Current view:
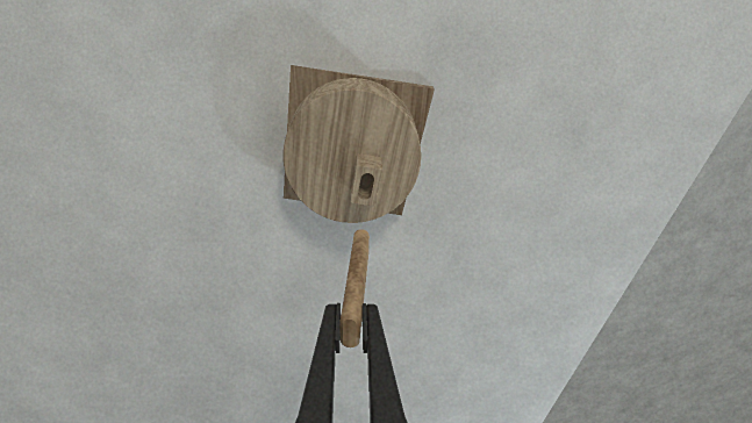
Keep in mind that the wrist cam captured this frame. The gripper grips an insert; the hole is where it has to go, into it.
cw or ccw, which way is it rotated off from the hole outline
ccw
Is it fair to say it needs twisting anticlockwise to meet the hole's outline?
No
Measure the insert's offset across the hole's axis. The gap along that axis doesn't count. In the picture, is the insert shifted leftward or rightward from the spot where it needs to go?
It's shifted leftward.
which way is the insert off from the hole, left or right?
left
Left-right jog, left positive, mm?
-2.9 mm
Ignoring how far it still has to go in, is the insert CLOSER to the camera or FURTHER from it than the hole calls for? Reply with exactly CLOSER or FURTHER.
CLOSER
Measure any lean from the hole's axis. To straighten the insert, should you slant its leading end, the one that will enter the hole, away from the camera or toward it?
toward
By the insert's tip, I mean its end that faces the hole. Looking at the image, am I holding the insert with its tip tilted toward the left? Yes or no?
No
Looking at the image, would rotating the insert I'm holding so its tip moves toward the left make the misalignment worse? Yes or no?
No
